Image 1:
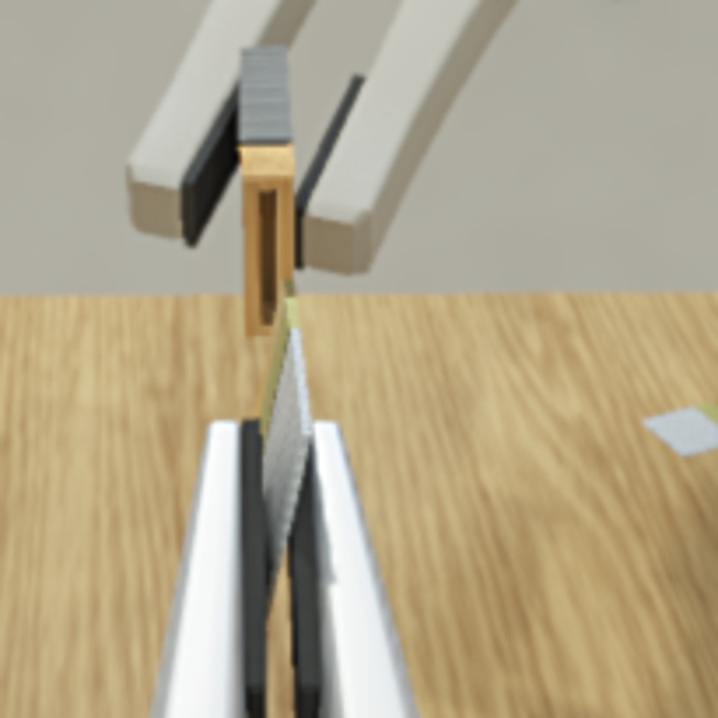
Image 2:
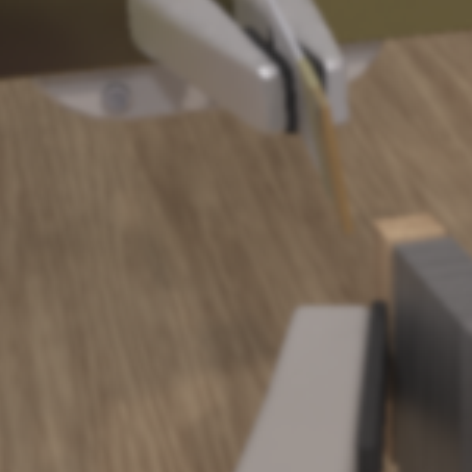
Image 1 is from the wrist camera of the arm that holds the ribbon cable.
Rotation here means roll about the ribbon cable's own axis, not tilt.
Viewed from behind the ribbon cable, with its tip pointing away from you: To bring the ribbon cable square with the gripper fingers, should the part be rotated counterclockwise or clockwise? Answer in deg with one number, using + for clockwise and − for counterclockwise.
-10
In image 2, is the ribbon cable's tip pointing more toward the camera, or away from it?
toward
